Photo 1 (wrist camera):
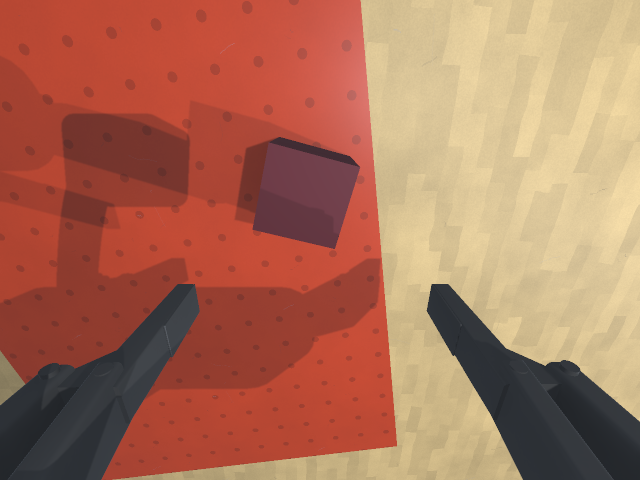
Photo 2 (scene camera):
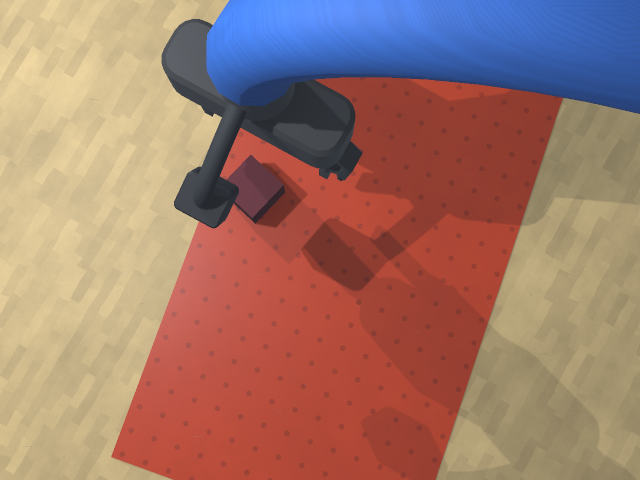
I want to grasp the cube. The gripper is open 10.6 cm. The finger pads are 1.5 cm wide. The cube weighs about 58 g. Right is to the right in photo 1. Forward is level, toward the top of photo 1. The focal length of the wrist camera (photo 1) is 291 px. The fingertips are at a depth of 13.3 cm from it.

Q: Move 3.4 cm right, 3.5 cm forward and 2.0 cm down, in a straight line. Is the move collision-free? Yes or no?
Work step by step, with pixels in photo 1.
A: Path of the gripper's tip: (314, 297) to (384, 210)
Height above the table: 5.5 cm to 3.4 cm
After 3.8 cm, a finger hits the cube at (252, 229).
Answer: No
